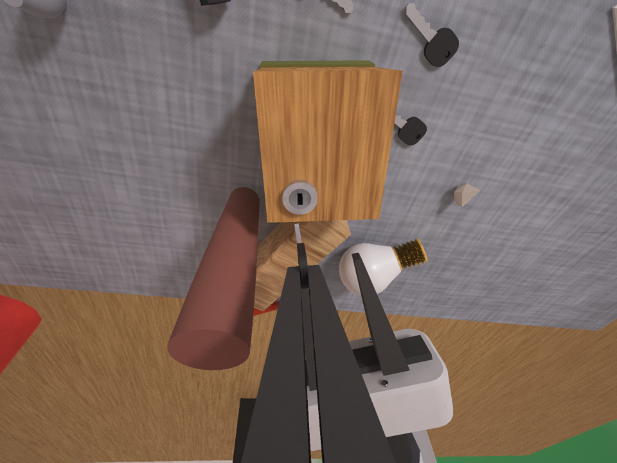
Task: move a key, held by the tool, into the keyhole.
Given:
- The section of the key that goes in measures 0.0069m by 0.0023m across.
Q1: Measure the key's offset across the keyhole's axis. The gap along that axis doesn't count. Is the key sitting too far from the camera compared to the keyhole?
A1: Yes
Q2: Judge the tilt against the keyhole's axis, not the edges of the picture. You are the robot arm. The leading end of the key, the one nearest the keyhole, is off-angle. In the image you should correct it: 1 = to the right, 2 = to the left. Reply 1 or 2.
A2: 1
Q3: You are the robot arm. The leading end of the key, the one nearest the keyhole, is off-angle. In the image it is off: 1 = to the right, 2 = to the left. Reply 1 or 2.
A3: 2
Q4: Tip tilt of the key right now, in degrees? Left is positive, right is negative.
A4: +4°
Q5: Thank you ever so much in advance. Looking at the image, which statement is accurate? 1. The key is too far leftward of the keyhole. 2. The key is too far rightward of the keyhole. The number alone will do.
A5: 1
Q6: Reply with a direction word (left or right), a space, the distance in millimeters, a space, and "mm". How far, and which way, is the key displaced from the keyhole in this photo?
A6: left 3.0 mm
